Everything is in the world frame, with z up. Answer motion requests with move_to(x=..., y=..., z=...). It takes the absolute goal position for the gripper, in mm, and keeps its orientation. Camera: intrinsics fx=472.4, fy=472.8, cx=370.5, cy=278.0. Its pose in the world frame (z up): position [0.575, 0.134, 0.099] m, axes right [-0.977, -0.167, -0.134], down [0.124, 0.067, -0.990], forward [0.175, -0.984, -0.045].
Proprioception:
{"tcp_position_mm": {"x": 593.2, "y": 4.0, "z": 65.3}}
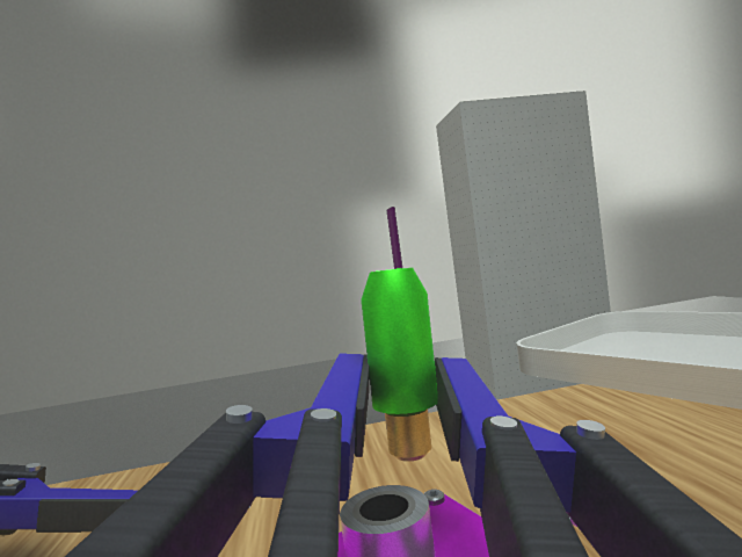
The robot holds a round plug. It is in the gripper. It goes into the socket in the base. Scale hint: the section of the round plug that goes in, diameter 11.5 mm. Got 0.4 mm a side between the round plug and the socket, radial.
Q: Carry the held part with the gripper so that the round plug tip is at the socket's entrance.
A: move_to(x=600.0, y=14.9, z=57.4)

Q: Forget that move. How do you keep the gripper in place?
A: move_to(x=593.2, y=4.0, z=65.3)
